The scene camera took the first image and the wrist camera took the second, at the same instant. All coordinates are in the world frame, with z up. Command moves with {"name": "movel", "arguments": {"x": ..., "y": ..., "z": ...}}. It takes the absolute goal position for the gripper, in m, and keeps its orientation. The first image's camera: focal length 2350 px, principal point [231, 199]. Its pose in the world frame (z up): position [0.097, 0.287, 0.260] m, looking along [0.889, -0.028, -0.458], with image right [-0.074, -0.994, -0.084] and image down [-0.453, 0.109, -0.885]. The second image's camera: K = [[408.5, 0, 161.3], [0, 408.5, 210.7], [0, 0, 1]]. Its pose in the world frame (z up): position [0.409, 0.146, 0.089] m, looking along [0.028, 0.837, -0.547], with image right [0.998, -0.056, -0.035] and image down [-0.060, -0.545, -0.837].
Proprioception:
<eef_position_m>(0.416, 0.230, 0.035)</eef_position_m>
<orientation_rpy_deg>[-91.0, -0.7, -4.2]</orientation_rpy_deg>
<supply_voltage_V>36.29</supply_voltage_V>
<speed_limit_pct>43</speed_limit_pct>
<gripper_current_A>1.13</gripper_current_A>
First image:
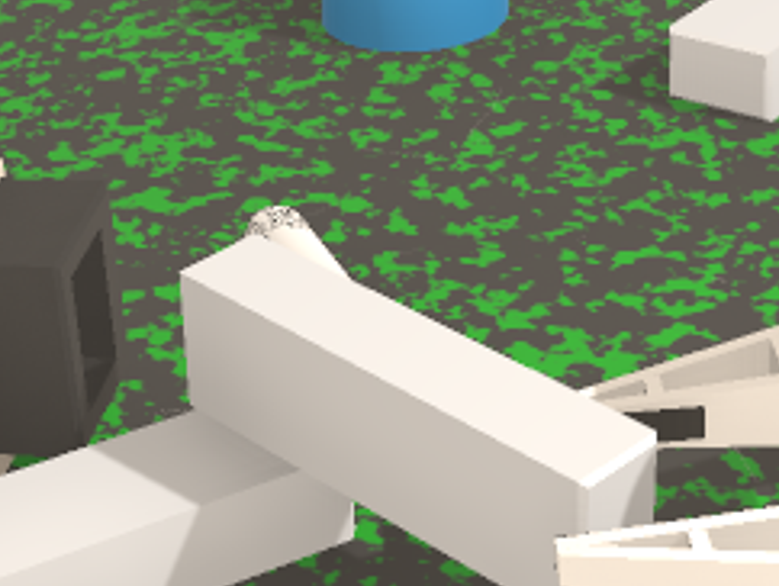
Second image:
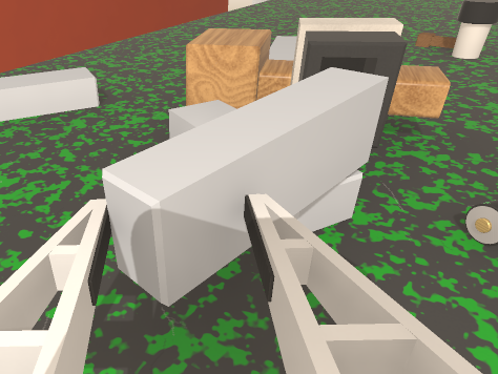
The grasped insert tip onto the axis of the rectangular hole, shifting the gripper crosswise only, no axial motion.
{"name": "movel", "arguments": {"x": 0.415, "y": 0.230, "z": 0.033}}
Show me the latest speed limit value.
43%
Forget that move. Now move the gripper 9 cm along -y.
{"name": "movel", "arguments": {"x": 0.416, "y": 0.140, "z": 0.035}}
